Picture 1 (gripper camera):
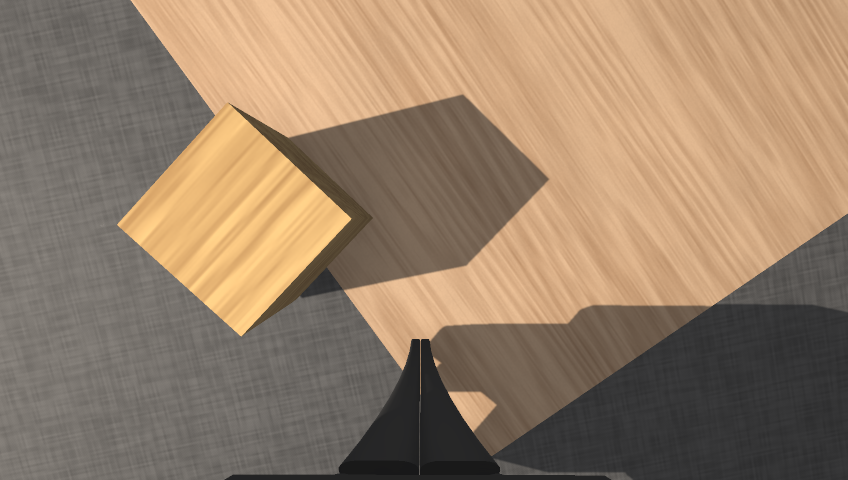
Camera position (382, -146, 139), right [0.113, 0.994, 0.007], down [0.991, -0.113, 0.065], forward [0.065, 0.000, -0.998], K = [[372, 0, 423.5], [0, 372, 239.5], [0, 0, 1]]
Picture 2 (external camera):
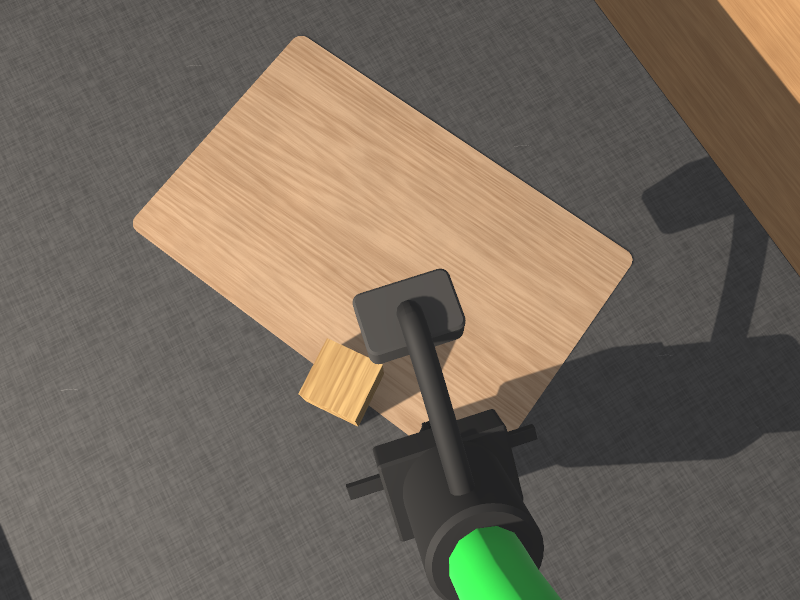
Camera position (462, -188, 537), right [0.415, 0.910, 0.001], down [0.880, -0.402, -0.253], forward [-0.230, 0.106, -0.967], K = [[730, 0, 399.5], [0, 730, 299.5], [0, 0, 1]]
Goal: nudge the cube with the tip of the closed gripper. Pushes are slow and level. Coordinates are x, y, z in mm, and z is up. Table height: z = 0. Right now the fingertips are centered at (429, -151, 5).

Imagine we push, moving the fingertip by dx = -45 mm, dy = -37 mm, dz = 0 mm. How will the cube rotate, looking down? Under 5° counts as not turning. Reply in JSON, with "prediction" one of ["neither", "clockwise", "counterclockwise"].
{"prediction": "neither"}
